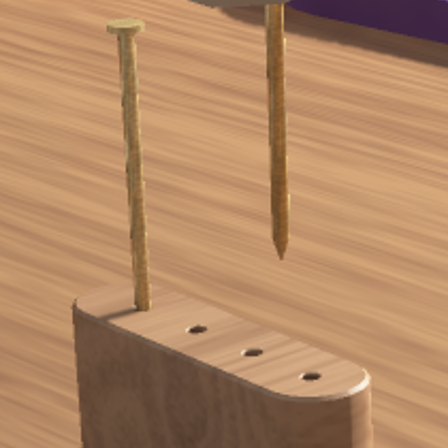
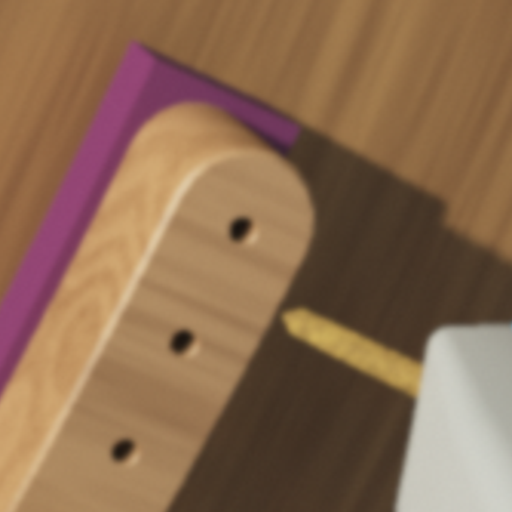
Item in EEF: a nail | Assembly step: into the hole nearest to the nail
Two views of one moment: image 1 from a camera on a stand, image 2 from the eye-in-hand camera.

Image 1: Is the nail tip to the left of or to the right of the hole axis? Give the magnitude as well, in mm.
left, 3 mm
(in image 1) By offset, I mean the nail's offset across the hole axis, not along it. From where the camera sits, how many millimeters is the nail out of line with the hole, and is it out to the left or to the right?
3 mm, to the left
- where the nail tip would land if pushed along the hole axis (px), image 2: (243, 264)
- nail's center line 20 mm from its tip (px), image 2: (390, 367)
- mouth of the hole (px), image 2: (242, 230)
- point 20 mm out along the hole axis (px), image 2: (296, 291)
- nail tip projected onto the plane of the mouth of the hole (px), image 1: (286, 373)
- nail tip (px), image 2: (284, 314)
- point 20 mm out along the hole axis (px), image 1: (304, 231)
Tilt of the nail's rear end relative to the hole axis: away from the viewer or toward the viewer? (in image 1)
toward
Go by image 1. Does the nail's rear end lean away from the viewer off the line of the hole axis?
no
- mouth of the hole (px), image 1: (310, 376)
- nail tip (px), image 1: (281, 260)
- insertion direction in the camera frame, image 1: [0.00, 0.94, 0.34]
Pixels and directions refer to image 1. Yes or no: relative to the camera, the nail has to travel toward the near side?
Yes
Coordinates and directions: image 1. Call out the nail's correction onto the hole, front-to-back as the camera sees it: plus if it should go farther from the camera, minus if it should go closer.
-1 mm
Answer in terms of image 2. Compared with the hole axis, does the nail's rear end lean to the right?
yes
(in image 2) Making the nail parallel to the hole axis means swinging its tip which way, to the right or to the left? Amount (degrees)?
right, 9°
